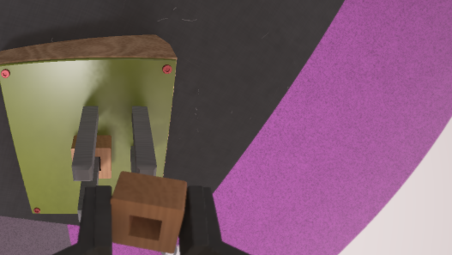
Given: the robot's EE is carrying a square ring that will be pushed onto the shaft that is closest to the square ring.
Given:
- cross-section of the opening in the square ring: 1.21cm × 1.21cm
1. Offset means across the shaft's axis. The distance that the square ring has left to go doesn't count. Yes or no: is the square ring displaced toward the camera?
Yes
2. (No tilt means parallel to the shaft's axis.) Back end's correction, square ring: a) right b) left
a
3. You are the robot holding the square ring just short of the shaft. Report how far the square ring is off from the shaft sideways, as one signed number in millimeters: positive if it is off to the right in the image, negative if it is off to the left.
+0.9 mm
